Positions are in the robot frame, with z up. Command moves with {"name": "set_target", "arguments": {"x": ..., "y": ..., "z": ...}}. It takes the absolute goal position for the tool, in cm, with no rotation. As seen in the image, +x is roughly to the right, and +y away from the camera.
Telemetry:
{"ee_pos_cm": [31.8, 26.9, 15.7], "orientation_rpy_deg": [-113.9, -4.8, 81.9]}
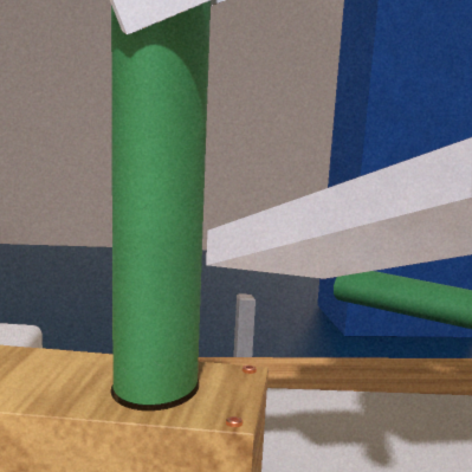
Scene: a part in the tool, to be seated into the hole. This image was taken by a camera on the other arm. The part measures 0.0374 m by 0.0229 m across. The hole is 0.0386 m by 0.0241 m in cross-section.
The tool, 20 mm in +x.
{"name": "set_target", "arguments": {"x": 33.8, "y": 26.9, "z": 15.7}}
